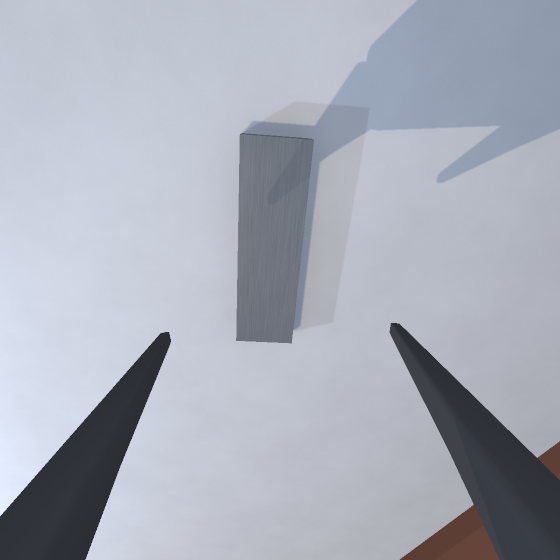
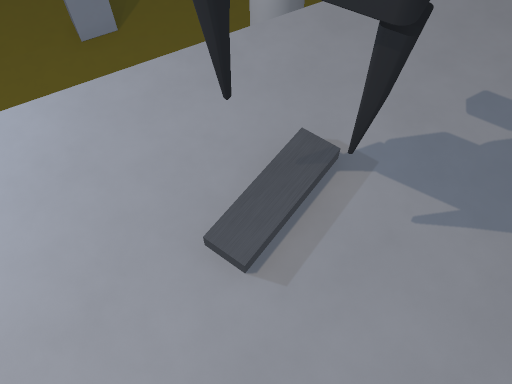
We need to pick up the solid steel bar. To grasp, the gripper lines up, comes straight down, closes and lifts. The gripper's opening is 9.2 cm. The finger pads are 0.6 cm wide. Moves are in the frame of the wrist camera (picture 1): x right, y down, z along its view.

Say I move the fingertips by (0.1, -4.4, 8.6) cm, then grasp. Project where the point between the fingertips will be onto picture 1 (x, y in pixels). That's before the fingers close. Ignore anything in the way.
(281, 247)

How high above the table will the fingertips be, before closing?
0.5 cm

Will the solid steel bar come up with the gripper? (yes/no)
yes
